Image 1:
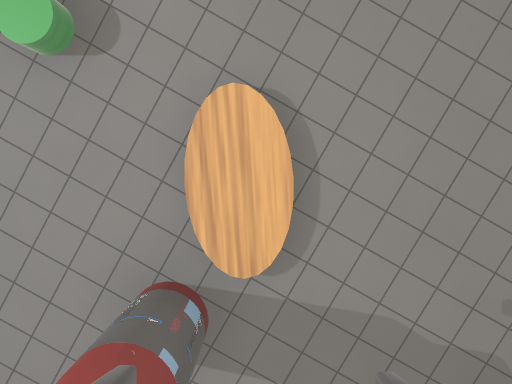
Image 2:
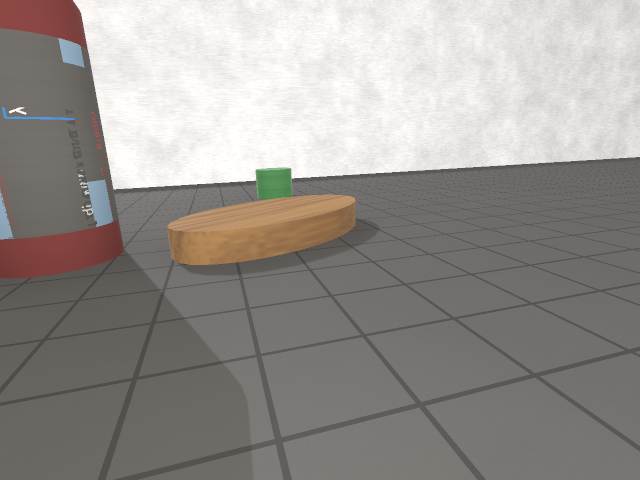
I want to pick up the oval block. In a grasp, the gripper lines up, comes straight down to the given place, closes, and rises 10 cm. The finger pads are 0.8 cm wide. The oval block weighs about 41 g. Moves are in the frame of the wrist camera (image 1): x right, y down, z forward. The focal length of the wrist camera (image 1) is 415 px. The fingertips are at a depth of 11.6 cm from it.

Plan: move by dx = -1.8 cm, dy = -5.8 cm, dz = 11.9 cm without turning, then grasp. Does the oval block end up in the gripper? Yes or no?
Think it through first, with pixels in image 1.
Open fingertips: (164, 181) and (282, 183)
Their height above the table: 0.8 cm
Way in: a finger hits the oval block at (290, 179).
Answer: No

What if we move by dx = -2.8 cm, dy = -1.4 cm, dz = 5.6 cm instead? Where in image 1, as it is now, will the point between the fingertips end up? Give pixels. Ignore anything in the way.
(187, 285)

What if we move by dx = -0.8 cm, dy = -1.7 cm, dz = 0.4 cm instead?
(226, 316)
